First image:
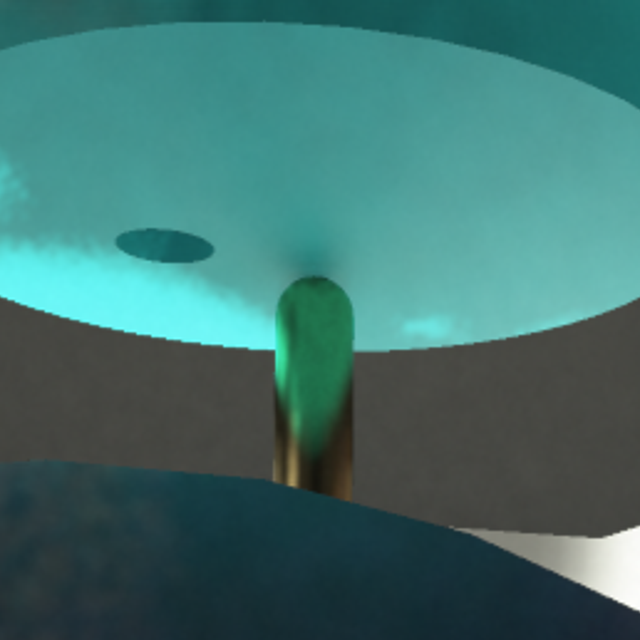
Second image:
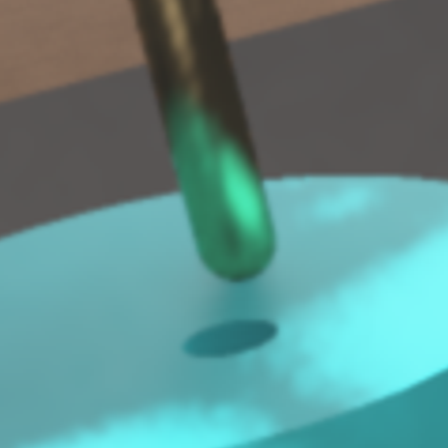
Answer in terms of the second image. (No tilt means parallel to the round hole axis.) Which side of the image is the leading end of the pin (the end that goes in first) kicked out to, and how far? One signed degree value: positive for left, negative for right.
-3°
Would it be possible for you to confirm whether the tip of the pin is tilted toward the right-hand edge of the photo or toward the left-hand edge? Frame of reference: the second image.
It is tilted toward the right-hand edge.
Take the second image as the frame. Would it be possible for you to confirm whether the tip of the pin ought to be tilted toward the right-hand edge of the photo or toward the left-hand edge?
It ought to be tilted toward the left-hand edge.
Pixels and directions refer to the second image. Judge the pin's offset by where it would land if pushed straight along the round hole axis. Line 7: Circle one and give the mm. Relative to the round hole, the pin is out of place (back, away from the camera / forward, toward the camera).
Back, away from the camera, 17.1 mm
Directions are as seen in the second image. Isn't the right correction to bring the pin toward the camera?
Yes
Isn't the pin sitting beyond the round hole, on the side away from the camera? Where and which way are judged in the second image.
Yes
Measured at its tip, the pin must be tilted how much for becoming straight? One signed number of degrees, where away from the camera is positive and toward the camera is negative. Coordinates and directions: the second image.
-2°
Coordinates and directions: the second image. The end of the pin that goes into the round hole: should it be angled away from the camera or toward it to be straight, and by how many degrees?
Toward the camera, 2°
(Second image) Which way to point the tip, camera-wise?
Toward the camera.
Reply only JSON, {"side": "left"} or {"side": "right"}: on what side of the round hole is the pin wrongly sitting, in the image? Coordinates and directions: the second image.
{"side": "right"}
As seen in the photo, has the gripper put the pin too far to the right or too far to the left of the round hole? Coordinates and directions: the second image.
It has put it too far to the right.
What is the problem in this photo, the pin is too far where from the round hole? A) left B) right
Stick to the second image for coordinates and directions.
B
